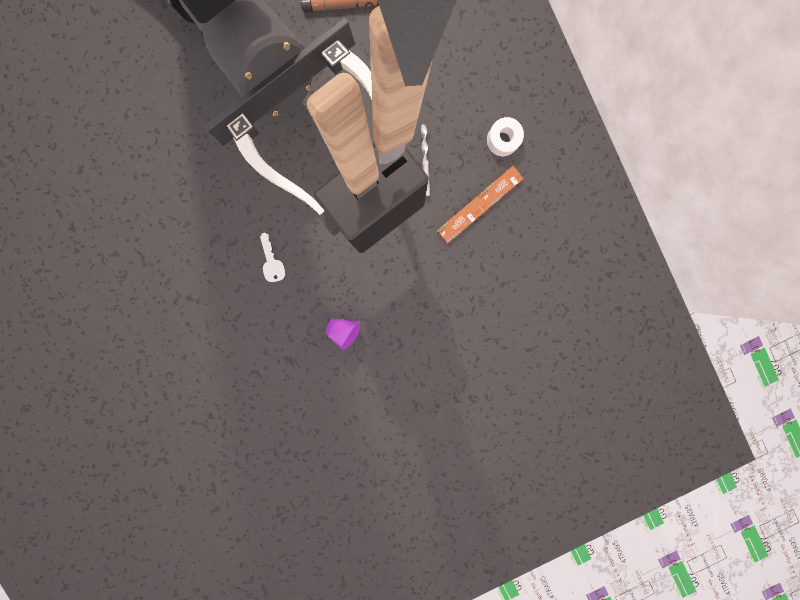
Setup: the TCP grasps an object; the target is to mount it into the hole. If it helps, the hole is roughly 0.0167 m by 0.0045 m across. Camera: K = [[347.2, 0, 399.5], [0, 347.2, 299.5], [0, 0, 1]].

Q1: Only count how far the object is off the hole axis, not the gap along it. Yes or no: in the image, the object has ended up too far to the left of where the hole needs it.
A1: Yes
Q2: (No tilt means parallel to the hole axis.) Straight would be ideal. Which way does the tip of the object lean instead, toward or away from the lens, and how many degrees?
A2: Away from the lens, 6°
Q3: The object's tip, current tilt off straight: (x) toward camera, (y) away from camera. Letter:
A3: y
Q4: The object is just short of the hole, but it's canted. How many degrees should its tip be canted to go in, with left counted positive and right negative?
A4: -4°
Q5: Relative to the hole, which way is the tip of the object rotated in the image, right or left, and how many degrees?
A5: Left, 4 degrees
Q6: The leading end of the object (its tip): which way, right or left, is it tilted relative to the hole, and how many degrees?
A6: Left, 4°
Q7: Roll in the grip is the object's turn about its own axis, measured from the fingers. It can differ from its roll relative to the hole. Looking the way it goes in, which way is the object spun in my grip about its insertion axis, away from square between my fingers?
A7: Counterclockwise
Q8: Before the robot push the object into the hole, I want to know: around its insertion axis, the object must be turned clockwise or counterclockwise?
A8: Counterclockwise
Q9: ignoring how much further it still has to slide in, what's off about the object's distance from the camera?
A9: it's too close
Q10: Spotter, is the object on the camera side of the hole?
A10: Yes
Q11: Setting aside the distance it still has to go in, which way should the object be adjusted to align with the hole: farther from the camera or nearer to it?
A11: Farther
